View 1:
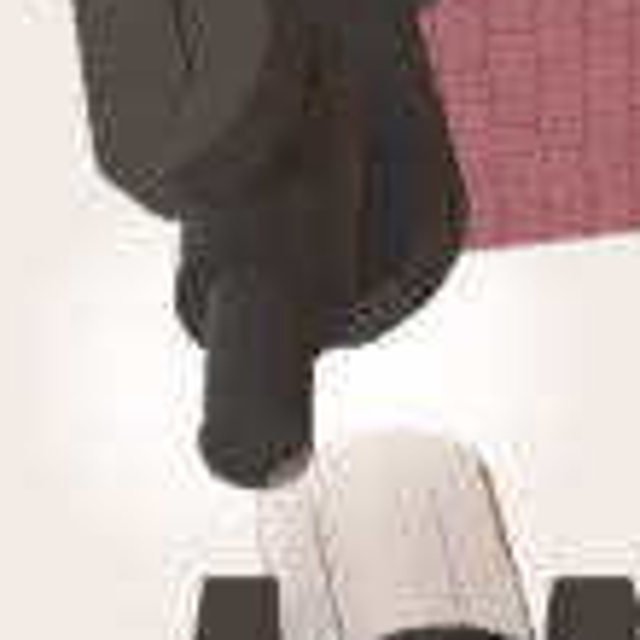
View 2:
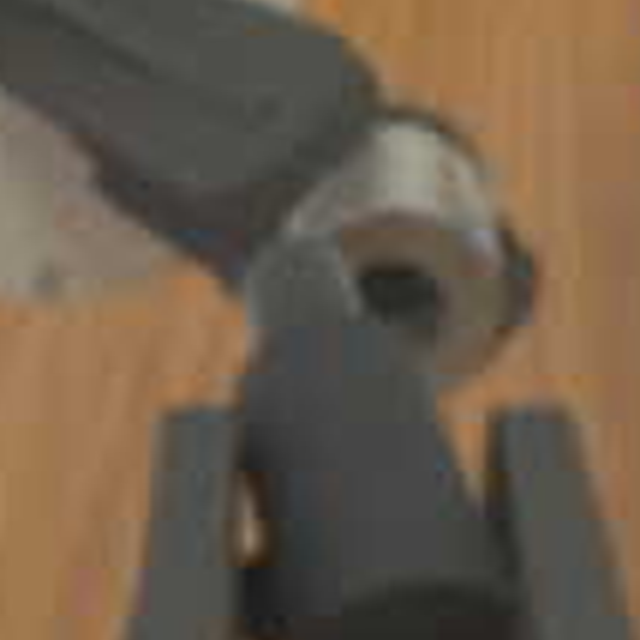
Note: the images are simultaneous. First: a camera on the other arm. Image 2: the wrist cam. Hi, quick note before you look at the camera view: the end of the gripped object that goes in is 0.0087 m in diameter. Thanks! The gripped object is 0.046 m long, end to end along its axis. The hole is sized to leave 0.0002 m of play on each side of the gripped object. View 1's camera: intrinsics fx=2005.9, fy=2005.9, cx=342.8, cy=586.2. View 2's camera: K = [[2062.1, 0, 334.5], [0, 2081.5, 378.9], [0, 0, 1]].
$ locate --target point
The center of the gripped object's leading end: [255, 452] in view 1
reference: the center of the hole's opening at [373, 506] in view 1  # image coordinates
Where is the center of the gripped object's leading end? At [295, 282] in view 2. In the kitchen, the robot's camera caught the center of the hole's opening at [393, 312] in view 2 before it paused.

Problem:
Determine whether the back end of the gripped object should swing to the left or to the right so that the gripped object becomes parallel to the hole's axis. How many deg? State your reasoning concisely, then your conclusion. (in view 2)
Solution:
Tip at [295, 282]
30 mm back along its center line: [363, 511]
If it were straight, that would be at [287, 480]
The difference has a component of 75.6 px to the right
At about 15.13 px/mm, that's 75.6 / 15.13 = 5.0 mm
Its back end leans asin(5.0 / 30) = 10° that way, so its tip points to the left
Answer: Left, 10°
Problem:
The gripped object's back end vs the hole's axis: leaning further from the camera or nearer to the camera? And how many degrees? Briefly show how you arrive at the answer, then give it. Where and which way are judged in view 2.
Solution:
Tip at [295, 282]
30 mm back along its center line: [363, 511]
If it were straight, that would be at [287, 480]
The difference has a component of 35.9 px further from the camera
At about 13.08 px/mm, that's 35.9 / 13.08 = 2.7 mm
Its back end leans asin(2.7 / 30) = 5° that way, so its tip points nearer to the camera
Answer: Further, 5°
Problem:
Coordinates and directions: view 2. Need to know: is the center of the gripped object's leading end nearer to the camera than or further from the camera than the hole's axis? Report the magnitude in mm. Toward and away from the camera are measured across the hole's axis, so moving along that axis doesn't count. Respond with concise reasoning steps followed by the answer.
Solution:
View 2: tip at [295, 282], hole at [393, 312]
View 1: tip at [255, 452], hole at [373, 506]
Let g be the gap along the axis, d the offset away from view 2's camera, and s the offset to the right in view 2
s ≈ -7.8 mm
In view 2 it looks -2.7 mm out along the axis: 0.44 g + 0.9 d + 0.05 s = -2.7
In view 1 it looks 5.8 mm out along the axis: 0.79 g + 0.3 d - 0.54 s = 5.8
Solving: g = 3.7 mm, d = -4.4 mm
Answer: Nearer, 4.4 mm
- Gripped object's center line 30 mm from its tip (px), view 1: [270, 199]
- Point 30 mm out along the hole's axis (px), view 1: [312, 232]
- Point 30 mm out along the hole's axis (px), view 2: [403, 507]
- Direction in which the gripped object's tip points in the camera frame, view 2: [-0.17, -0.54, 0.82]
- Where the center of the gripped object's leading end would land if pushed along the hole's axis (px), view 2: [296, 262]
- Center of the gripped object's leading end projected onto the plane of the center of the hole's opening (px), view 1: [262, 491]
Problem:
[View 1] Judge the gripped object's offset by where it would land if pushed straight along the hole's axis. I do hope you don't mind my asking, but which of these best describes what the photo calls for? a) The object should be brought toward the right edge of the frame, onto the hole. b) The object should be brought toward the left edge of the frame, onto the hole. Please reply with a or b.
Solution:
a
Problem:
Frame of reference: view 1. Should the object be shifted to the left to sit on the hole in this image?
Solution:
No
